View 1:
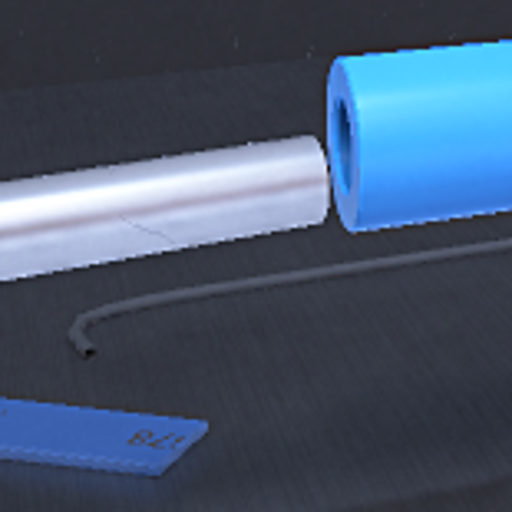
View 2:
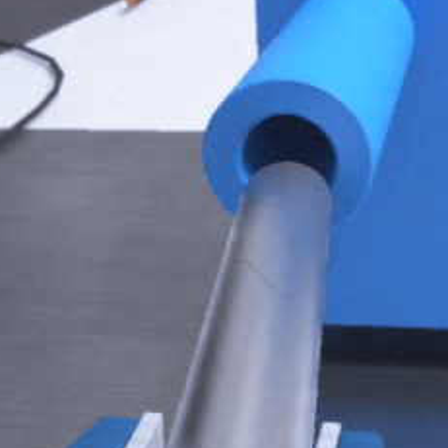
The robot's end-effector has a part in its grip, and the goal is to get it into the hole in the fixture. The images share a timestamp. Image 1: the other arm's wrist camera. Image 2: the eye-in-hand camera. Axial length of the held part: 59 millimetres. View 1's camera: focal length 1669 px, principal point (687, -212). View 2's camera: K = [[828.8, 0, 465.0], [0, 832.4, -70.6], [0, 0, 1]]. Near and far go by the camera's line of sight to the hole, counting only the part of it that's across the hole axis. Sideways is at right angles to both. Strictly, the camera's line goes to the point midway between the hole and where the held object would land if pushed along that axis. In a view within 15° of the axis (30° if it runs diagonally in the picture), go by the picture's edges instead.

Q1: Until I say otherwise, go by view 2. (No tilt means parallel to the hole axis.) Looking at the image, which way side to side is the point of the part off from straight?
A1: Left

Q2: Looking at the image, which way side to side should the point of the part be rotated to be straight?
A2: Right

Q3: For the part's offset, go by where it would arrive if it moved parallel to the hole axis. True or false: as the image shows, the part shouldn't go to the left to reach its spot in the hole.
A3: False

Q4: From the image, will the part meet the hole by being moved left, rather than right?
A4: Yes

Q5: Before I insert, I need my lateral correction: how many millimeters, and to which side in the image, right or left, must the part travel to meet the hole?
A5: 3 mm, left

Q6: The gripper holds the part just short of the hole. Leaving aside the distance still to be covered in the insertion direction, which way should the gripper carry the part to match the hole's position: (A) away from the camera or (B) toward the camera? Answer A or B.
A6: B

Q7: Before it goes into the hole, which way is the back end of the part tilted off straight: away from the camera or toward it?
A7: The back end is tilted 5° toward the camera.

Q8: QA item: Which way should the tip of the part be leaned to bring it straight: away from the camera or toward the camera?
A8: The tip should be leaned 5° toward the camera.
